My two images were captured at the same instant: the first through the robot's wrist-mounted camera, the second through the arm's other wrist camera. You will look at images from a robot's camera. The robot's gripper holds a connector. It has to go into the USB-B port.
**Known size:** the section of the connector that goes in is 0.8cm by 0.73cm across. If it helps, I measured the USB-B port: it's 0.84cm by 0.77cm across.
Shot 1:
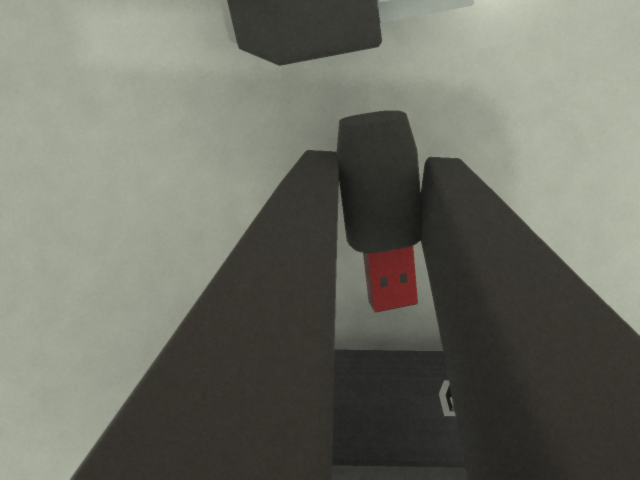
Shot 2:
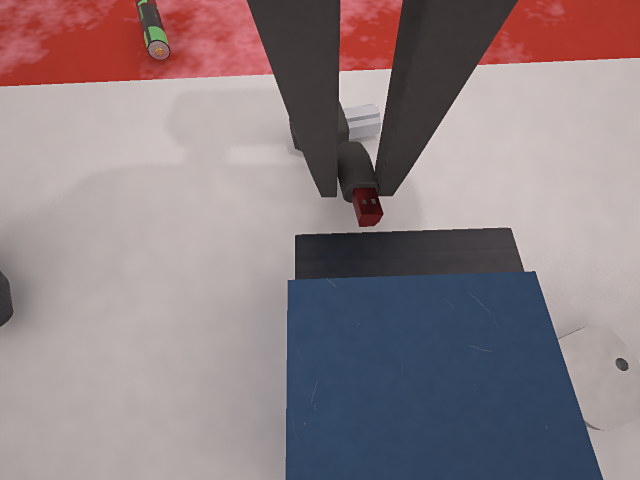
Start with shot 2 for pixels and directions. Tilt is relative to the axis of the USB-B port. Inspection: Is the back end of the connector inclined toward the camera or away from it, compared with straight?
The back end is inclined 2° away from the camera.

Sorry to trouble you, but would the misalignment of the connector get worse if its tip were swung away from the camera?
No

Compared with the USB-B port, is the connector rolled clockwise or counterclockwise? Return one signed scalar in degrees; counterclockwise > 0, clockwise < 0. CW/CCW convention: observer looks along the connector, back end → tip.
11

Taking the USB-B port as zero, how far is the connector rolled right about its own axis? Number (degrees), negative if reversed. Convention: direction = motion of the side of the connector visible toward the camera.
11

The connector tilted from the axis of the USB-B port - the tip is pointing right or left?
Right

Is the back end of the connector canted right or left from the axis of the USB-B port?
Left

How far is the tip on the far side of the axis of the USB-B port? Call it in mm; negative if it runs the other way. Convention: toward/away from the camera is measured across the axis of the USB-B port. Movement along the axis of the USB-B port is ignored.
3.4

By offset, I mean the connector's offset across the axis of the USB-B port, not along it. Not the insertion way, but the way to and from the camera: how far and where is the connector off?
3.4 mm too far from the camera
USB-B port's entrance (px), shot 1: (468, 398)
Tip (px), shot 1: (390, 300)
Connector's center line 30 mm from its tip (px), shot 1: (374, 138)
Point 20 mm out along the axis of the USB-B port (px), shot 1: (482, 303)
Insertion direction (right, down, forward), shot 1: [-0.01, 0.91, 0.42]
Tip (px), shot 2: (369, 221)
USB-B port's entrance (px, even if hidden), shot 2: (425, 254)
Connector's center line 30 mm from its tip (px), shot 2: (351, 157)
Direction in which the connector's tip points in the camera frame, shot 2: [0.18, 0.86, -0.49]
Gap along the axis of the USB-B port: 16.3 mm
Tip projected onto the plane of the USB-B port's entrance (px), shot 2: (374, 264)
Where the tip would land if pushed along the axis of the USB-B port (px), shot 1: (385, 373)
